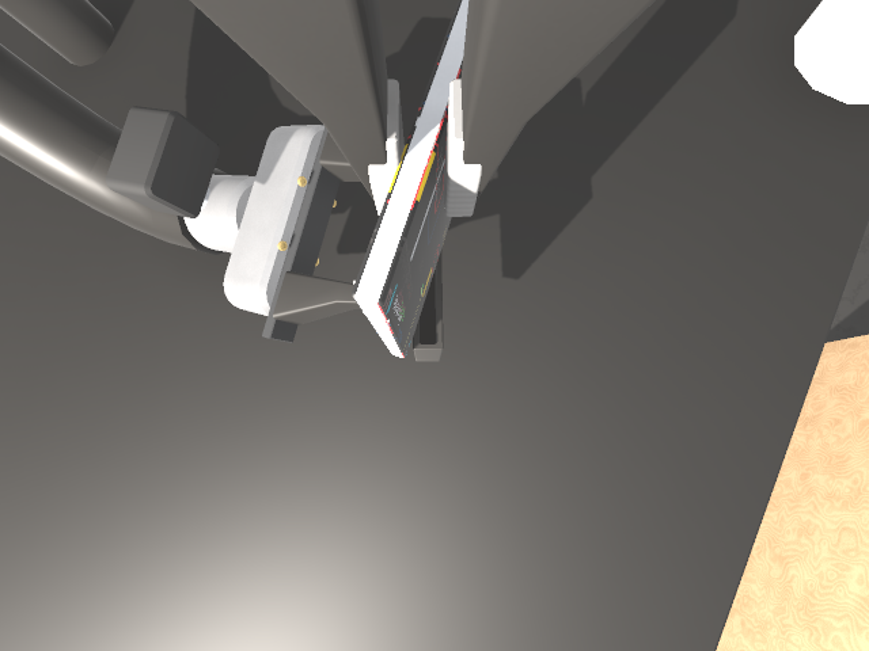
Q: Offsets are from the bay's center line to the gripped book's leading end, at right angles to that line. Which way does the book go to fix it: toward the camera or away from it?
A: Away from the camera, 7.0 mm.

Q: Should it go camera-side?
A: No.

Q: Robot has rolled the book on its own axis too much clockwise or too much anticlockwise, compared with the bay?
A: clockwise

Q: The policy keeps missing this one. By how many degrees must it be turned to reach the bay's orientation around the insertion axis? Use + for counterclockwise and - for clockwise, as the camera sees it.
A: 18°

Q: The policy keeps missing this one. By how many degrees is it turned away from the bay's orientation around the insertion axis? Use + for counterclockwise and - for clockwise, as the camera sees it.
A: -18°

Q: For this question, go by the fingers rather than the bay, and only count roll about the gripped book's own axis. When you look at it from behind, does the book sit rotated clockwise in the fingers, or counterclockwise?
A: clockwise
